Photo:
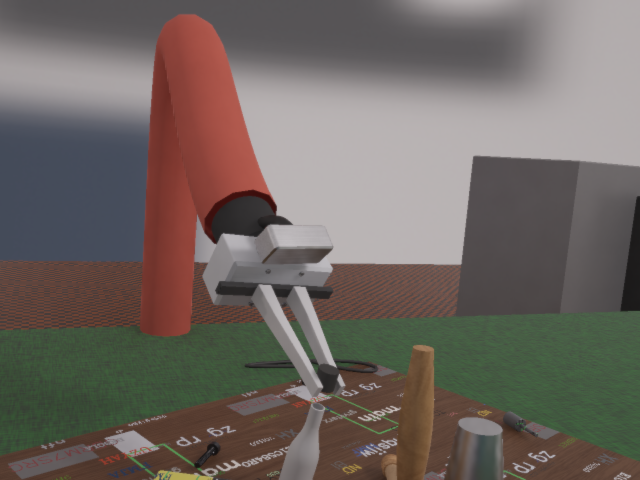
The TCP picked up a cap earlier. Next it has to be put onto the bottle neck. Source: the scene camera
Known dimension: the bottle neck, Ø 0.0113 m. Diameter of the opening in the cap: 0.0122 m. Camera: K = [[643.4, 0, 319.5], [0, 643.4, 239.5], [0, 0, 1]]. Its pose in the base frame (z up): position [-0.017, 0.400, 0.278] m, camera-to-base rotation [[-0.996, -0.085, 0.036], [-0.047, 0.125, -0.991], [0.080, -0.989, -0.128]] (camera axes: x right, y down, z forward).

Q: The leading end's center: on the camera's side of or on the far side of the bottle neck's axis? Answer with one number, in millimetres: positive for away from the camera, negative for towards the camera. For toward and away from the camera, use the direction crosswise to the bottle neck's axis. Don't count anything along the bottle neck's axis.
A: +0.3
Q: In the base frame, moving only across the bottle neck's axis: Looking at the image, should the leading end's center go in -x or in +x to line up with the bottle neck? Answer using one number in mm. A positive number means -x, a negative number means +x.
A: +0.3
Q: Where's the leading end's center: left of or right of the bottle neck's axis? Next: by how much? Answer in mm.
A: 0.3 mm left
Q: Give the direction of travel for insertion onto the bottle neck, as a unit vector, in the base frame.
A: [0.20, -0.11, -0.97]
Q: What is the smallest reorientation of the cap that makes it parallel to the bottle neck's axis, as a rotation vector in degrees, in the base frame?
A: [0, 0, 0]
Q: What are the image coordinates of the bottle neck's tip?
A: [318, 406]
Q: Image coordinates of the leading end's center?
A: [323, 387]
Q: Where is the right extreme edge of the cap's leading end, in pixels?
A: [333, 390]
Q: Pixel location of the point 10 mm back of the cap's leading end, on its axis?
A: [327, 375]
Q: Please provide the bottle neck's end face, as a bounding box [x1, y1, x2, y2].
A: [311, 402, 325, 410]
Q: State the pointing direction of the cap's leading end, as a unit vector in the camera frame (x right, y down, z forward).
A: [-0.27, 0.93, 0.24]
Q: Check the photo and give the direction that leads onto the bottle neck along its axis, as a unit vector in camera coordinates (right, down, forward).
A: [-0.27, 0.93, 0.24]
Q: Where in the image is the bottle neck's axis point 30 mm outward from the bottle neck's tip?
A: [328, 372]
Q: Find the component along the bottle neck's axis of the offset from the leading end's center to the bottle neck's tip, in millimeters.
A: 16.8
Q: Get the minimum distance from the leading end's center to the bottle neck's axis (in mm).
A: 0.4
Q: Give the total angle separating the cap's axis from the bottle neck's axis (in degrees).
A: 0
